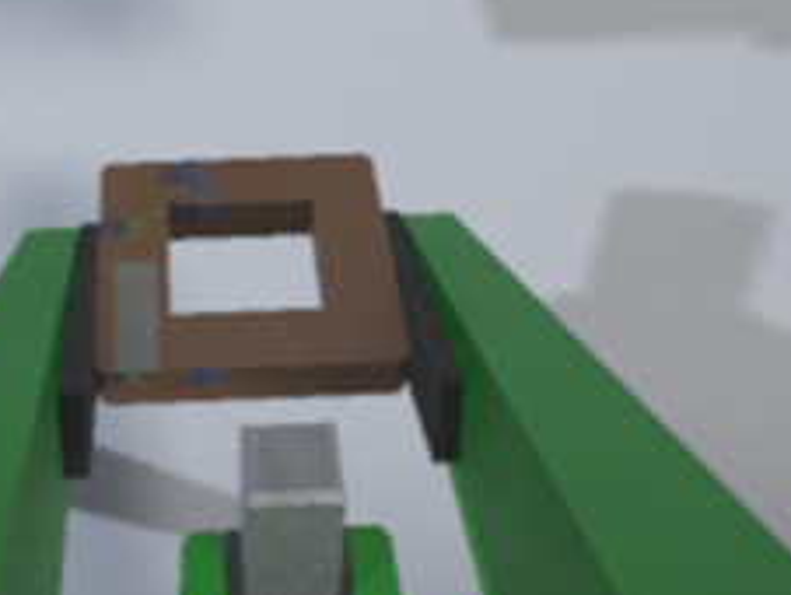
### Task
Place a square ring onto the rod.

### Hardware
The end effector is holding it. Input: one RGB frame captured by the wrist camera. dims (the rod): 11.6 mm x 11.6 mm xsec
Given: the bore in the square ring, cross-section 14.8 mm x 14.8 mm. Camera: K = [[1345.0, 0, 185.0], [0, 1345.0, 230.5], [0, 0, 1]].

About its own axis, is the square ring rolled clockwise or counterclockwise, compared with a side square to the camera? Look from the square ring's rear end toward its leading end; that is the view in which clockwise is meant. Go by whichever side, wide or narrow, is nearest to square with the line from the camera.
Counterclockwise
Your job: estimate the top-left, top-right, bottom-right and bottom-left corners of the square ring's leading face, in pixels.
(104, 198), (369, 187), (407, 396), (98, 408)
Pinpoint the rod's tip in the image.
(291, 457)
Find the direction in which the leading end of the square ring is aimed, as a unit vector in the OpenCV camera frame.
[0.03, 0.72, 0.70]
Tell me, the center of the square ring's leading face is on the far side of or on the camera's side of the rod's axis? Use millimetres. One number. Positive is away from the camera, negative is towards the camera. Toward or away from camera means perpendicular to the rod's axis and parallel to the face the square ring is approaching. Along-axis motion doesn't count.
-1.2
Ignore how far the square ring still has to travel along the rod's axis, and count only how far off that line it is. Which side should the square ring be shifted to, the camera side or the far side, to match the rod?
The far side, 1.2 mm.
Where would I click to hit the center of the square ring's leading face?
(244, 289)
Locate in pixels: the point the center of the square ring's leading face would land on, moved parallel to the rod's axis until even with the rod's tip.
(244, 465)
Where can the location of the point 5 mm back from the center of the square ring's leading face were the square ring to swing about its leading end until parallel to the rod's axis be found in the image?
(244, 255)
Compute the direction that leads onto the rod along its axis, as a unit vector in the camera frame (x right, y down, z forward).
[0.03, 0.72, 0.70]
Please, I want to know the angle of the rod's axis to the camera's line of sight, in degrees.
36°
